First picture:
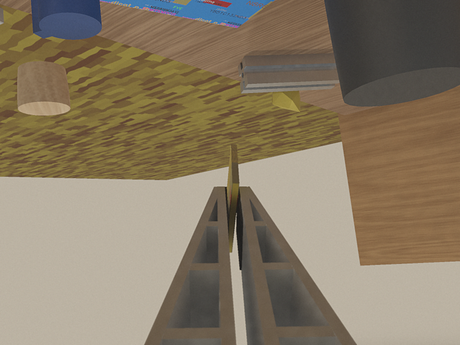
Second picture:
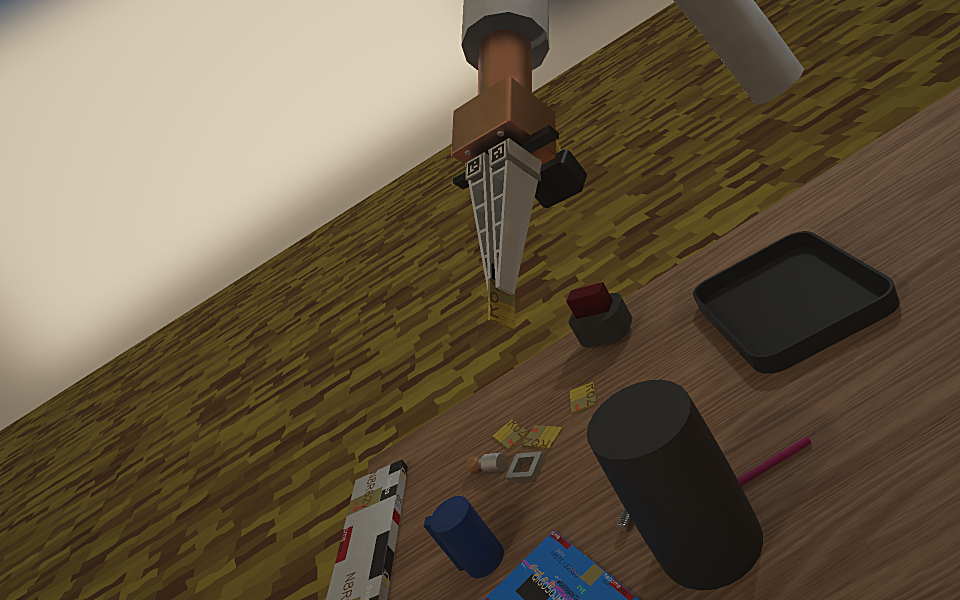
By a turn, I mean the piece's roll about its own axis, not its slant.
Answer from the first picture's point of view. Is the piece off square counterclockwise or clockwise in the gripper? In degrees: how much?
4 degrees clockwise
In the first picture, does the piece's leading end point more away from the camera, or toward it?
away
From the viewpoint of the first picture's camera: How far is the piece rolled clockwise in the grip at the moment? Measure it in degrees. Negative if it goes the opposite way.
4
